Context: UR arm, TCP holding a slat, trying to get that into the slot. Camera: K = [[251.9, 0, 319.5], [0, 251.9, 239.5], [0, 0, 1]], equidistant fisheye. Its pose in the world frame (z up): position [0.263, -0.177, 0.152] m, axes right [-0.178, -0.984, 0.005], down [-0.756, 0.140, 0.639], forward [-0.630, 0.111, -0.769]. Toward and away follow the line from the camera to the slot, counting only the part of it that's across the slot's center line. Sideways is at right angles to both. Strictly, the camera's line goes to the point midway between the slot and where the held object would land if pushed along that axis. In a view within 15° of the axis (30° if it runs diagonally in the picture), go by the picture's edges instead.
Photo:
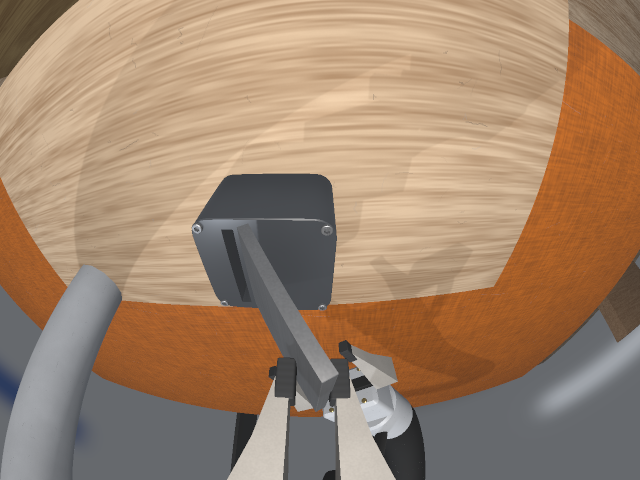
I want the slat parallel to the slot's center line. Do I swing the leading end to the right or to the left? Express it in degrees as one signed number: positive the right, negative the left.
29
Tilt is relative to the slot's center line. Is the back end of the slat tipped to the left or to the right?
right
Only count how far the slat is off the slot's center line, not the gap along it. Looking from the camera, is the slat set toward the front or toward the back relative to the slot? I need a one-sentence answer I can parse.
It is set toward the front.
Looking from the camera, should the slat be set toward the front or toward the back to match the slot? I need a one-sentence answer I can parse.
It should be set toward the back.
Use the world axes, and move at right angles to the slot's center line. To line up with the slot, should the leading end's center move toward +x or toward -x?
-x
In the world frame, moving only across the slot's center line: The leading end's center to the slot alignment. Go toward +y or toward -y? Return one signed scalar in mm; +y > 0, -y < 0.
16
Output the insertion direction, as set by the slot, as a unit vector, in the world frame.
[0.00, 0.00, -1.00]
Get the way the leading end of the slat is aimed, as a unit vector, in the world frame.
[0.16, 0.48, -0.86]
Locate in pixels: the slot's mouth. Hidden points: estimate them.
[237, 271]
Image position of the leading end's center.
[252, 270]
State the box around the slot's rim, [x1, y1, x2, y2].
[220, 229, 251, 302]
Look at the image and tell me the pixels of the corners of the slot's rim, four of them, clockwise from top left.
[220, 229], [232, 229], [251, 302], [242, 301]
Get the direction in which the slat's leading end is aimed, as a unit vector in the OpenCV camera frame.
[-0.50, -0.61, 0.62]
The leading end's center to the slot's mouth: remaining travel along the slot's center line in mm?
11 mm
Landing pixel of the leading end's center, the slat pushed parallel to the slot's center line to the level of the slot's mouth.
[255, 255]
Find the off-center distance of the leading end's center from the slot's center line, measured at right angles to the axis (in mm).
19
